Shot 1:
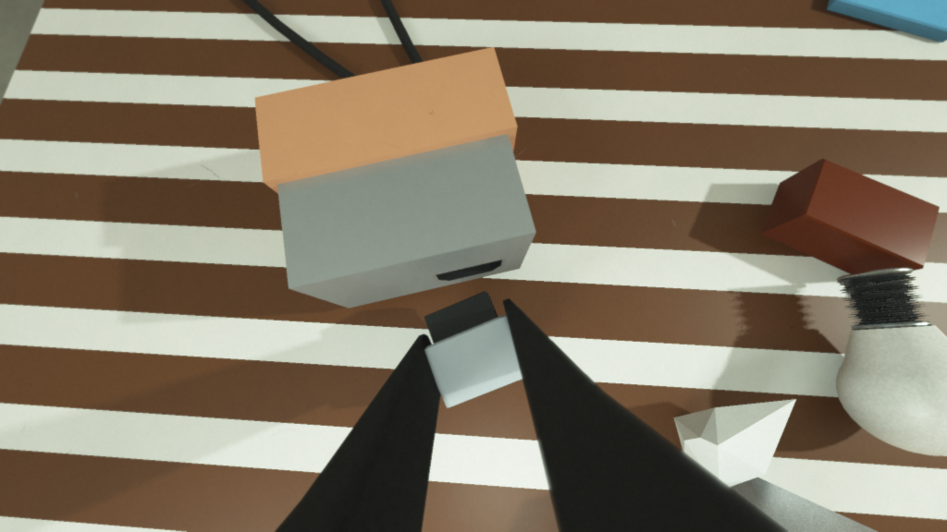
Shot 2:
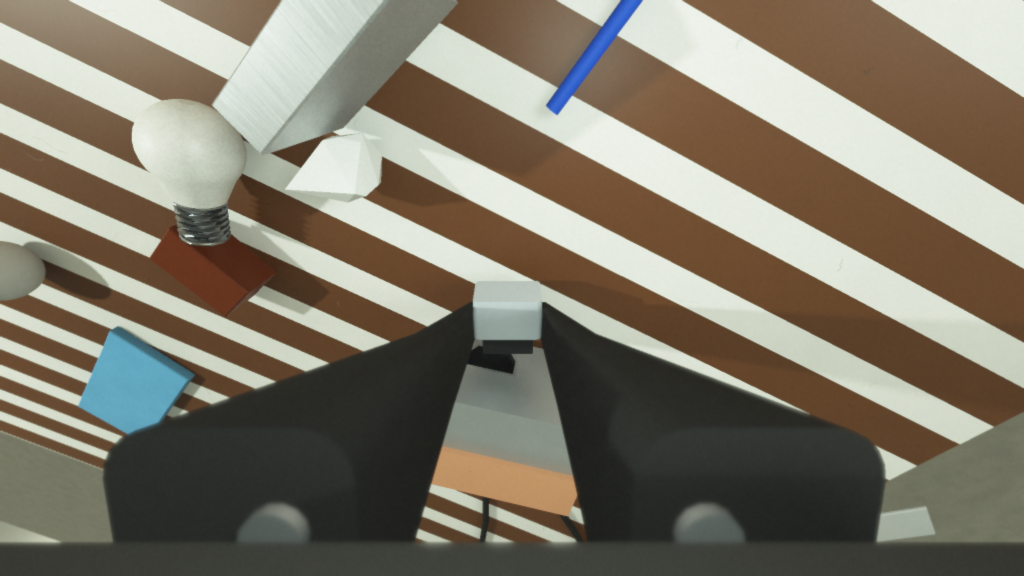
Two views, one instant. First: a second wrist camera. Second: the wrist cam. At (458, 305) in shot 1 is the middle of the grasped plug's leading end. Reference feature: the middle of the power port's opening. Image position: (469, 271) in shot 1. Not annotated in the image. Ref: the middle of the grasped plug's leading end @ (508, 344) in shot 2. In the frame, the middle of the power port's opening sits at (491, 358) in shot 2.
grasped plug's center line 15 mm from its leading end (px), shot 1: (476, 352)
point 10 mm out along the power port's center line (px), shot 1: (477, 303)
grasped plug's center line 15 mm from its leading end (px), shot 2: (507, 314)
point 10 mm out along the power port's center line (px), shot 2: (494, 340)
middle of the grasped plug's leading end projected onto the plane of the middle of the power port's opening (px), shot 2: (504, 361)
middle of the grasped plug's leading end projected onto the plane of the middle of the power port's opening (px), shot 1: (452, 275)
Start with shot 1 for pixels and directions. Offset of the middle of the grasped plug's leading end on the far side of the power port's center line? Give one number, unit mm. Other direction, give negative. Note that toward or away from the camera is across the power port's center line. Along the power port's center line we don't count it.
0.1
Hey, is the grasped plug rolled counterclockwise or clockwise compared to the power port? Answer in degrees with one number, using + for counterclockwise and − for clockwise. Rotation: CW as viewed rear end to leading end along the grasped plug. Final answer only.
9
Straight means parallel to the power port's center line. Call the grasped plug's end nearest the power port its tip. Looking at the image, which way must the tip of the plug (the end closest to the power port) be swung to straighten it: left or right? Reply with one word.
right
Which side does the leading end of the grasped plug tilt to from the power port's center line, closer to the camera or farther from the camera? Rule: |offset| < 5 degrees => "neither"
neither
